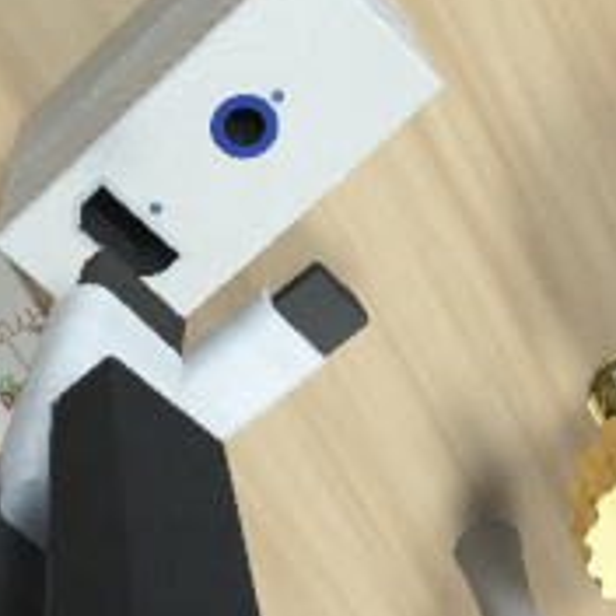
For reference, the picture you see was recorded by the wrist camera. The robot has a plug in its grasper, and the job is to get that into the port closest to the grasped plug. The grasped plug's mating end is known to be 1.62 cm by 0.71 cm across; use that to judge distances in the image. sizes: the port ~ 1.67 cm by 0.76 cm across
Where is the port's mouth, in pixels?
(124, 236)
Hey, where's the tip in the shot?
(128, 296)
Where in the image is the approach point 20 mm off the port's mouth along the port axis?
(120, 300)
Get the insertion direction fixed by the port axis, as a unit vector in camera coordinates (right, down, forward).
[0.05, -0.31, 0.95]
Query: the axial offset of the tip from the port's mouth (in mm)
16.0
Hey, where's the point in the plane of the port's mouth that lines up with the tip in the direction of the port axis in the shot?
(130, 246)
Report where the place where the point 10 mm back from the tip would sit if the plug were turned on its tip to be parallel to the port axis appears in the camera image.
(126, 332)
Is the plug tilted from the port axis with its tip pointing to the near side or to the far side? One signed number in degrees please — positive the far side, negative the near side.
-3
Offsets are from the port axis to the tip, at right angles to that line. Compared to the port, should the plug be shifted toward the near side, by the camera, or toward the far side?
Toward the near side, 1.6 mm.
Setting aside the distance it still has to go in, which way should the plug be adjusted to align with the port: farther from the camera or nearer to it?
Nearer
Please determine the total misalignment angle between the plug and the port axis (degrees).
7
